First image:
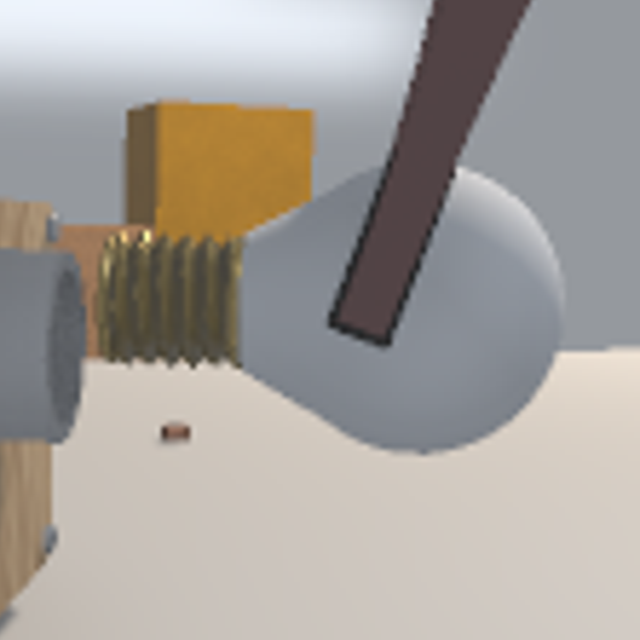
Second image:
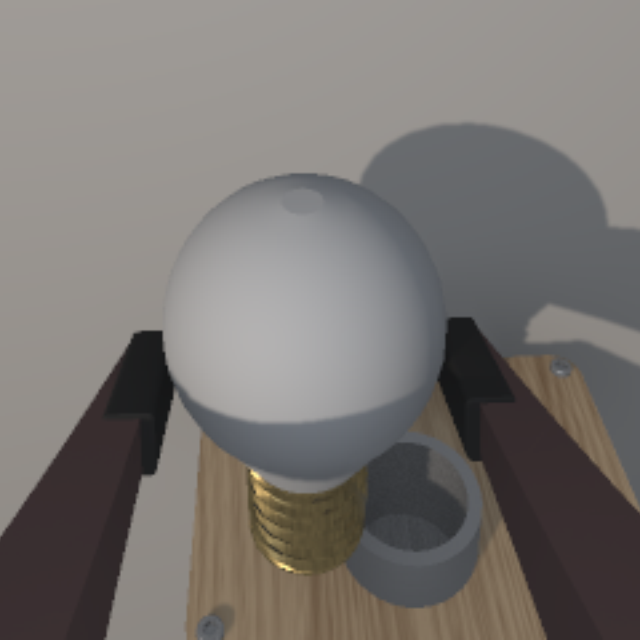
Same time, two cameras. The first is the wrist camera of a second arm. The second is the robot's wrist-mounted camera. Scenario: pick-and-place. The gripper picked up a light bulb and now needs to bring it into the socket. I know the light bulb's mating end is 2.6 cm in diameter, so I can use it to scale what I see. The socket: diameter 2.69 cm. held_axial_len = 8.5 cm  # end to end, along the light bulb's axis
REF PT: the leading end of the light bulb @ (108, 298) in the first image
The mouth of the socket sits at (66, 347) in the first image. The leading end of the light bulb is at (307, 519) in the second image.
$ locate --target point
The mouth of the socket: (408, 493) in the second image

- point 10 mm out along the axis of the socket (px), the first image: (123, 349)
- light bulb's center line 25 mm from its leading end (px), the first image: (240, 302)
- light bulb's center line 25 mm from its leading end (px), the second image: (306, 438)
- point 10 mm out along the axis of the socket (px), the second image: (410, 462)
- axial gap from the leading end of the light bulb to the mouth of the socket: 3 mm
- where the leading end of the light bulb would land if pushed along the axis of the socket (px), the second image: (307, 528)
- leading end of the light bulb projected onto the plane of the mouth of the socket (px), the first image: (93, 297)
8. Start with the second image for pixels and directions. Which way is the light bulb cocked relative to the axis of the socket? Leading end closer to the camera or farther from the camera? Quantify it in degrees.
0°
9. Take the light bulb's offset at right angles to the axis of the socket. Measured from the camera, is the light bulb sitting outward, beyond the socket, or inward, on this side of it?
Inward
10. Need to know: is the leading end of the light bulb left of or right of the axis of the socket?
left
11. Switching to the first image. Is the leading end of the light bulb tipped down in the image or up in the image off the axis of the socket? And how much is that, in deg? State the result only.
0°
